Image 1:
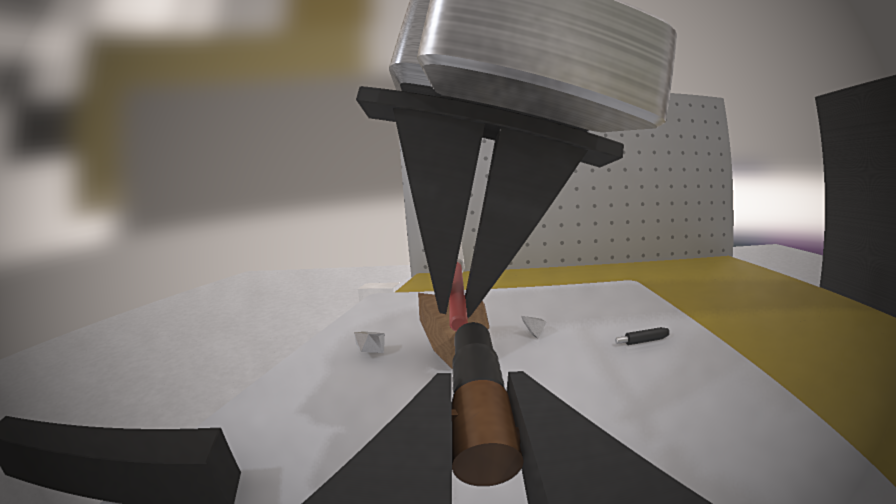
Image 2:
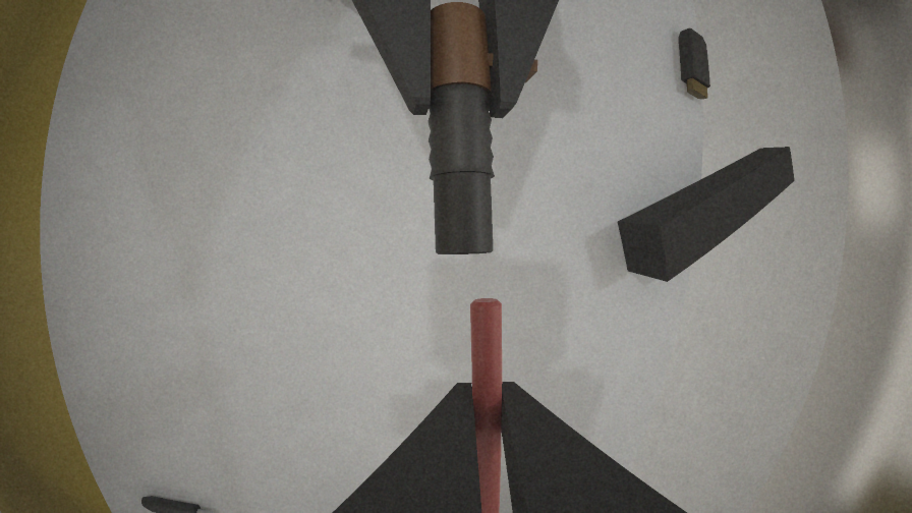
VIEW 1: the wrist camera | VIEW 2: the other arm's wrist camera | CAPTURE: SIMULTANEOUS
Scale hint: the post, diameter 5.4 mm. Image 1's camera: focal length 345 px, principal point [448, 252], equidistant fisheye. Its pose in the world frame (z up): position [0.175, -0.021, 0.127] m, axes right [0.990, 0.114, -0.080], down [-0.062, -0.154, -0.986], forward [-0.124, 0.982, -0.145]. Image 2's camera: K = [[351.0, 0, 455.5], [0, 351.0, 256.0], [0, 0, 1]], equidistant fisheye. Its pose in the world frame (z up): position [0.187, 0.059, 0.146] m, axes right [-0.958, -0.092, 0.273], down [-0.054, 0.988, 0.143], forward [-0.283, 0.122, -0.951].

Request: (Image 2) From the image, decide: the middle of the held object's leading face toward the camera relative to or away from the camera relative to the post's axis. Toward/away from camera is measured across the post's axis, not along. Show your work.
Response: Image 2: leading end at [464, 253], post at [485, 300]
Image 1: leading end at [472, 337], post at [458, 324]
Let g be the gap along the axis, d the offset away from image 2's camera, and s the offset to the right in image 2
s ≈ -3.4 mm
In image 2 it looks 7.9 mm out along the axis: 0.98 g + 0.18 d = 7.9
In image 1 it looks 3.7 mm out along the axis: 0.45 g + 0.85 d - 0.27 s = 3.7
Solving: g = 8.3 mm, d = -1.1 mm
Answer: Toward
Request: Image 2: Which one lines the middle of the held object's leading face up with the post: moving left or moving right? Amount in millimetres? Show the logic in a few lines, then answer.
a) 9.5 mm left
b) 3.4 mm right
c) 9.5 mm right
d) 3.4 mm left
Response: Leading end at [464, 253], post at [485, 300]
Gap along the axis ≈ 8.2 mm
Pushed straight on, it lands at [465, 301]
Its miss has a component of 19.8 px left
Scale that way ≈ 5.89 px/mm
Offset = 19.8 / 5.89 = 3.4 mm
Answer: b
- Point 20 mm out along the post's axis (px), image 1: [460, 361]
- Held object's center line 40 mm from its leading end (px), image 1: [485, 447]
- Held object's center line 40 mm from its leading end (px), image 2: [456, 37]
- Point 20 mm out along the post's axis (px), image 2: [482, 182]
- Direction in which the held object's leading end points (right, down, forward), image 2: [0.03, 1.00, 0.05]
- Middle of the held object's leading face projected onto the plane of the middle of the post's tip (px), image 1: [470, 324]
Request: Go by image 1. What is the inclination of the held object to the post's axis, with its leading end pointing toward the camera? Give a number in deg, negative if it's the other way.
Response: 0
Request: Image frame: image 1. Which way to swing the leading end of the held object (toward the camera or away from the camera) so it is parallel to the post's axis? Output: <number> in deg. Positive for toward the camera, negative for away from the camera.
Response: 0
